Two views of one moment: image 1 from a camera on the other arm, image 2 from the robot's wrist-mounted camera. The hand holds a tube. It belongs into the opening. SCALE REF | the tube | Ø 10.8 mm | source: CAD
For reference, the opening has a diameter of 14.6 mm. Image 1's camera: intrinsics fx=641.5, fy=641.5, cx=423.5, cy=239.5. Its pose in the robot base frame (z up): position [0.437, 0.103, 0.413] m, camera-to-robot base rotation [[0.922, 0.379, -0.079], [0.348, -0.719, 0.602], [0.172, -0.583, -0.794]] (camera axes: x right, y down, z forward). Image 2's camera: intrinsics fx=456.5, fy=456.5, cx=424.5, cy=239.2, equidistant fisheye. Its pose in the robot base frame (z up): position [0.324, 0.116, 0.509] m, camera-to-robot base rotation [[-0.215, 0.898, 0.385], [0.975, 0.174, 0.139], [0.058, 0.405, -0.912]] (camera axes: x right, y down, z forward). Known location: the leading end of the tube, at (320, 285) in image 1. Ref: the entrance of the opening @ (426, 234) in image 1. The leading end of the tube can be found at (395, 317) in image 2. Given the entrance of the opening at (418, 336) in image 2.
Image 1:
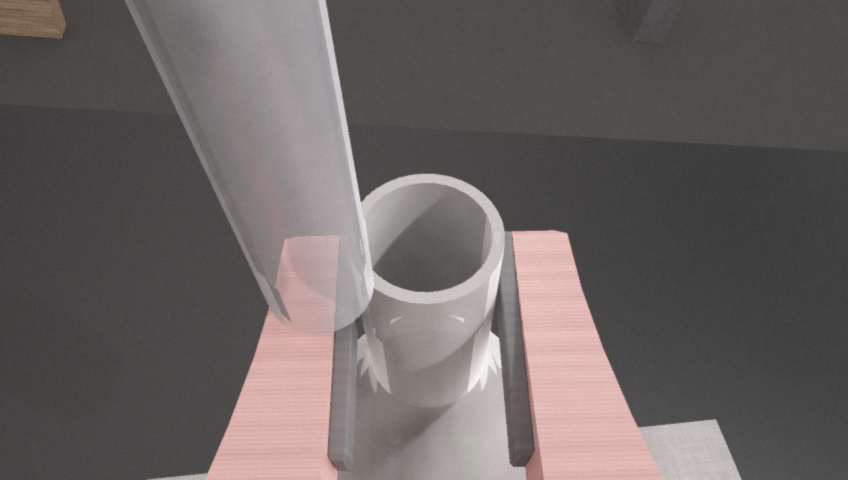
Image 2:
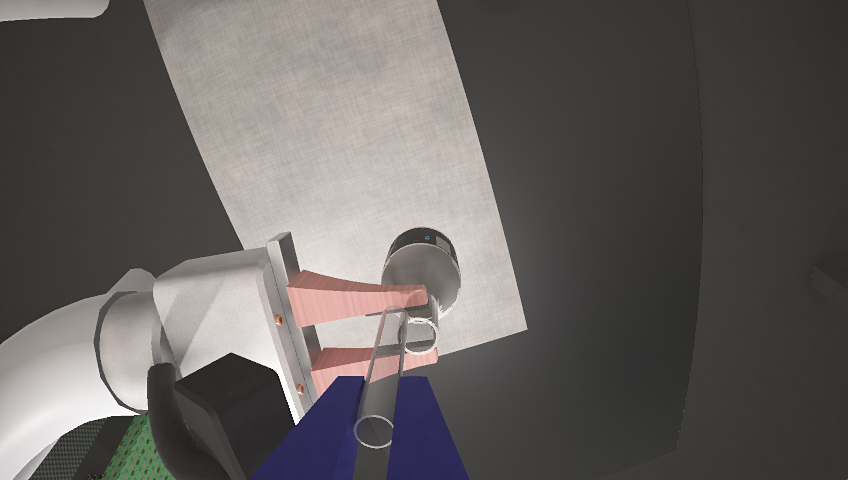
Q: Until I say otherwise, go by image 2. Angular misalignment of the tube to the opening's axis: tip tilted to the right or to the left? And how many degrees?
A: Right, 0.1°
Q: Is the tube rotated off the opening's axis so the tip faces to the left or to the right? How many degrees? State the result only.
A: Right, 0.1°
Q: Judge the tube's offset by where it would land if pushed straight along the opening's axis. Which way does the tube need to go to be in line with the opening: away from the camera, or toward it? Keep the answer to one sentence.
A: It needs to go away from the camera.
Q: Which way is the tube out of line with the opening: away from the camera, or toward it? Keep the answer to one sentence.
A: It is out of line toward the camera.
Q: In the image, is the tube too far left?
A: Yes
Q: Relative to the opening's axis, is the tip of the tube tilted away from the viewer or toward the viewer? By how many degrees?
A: Away, 0.7°
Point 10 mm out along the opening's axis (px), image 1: (425, 176)
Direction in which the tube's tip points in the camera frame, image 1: [0.02, 0.56, 0.83]
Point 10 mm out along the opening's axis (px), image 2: (417, 347)
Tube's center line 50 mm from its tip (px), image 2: (383, 382)
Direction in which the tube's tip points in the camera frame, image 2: [0.01, -0.23, 0.97]
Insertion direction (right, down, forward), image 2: [0.01, -0.24, 0.97]
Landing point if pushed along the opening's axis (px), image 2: (395, 315)
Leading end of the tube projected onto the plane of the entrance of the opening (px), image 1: (323, 296)
